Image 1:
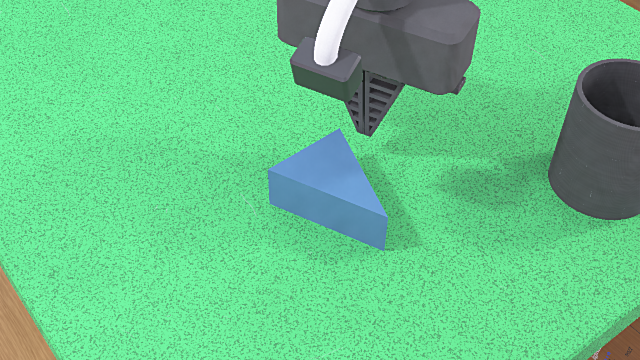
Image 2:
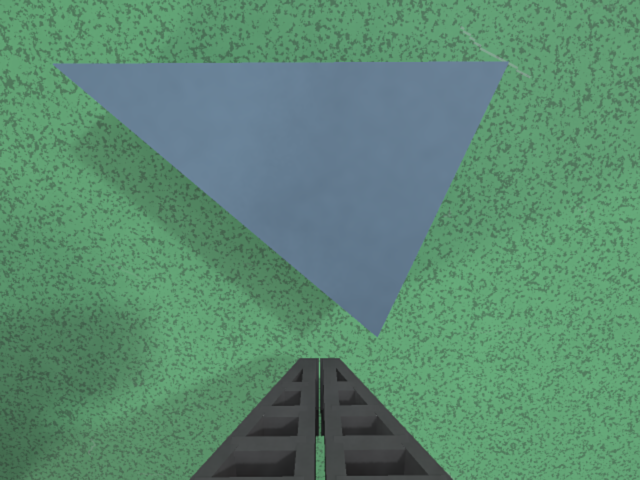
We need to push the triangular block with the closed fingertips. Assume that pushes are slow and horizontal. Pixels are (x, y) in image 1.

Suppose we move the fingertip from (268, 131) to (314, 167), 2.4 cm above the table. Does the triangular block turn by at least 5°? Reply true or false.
false
